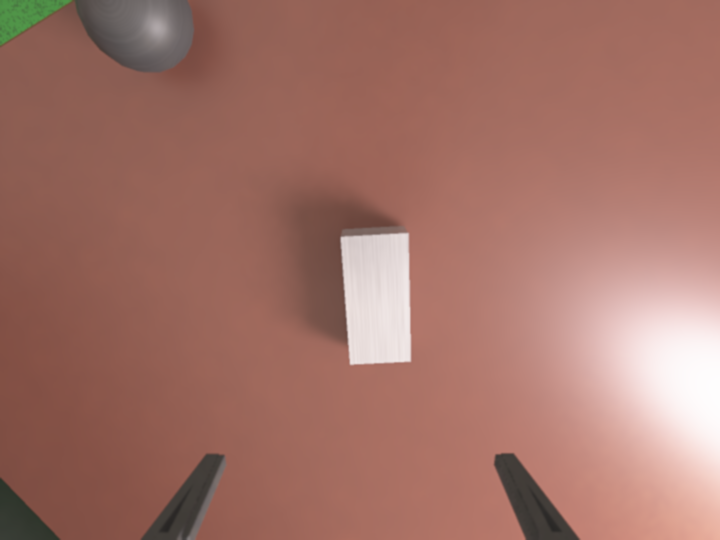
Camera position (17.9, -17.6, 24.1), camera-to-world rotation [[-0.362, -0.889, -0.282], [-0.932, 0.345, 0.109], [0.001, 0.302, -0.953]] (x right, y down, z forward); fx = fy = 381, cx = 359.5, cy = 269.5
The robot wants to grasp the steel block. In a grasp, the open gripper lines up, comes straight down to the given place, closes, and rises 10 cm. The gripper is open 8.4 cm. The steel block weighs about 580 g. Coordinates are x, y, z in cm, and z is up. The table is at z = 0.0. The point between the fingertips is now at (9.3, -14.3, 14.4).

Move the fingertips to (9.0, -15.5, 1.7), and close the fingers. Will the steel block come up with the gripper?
Yes

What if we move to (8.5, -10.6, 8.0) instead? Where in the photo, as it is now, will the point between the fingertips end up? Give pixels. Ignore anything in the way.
(295, 391)
